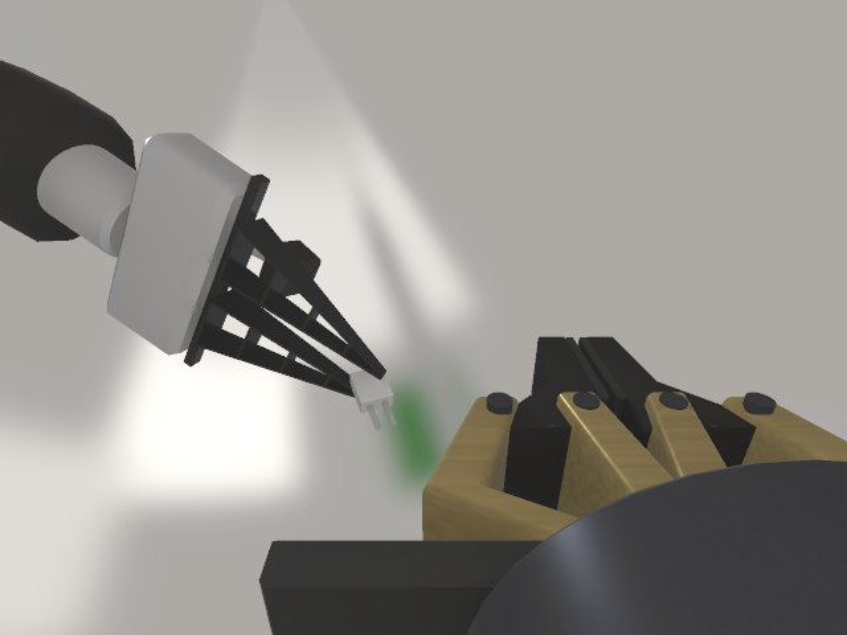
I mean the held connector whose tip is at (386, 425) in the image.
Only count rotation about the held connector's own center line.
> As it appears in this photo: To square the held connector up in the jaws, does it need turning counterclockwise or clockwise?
clockwise
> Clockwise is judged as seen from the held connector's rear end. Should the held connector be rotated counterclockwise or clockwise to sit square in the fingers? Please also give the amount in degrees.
25.6 degrees counterclockwise
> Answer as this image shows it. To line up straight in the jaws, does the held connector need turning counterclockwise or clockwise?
clockwise
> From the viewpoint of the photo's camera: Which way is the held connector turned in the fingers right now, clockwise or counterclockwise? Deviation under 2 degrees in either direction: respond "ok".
counterclockwise
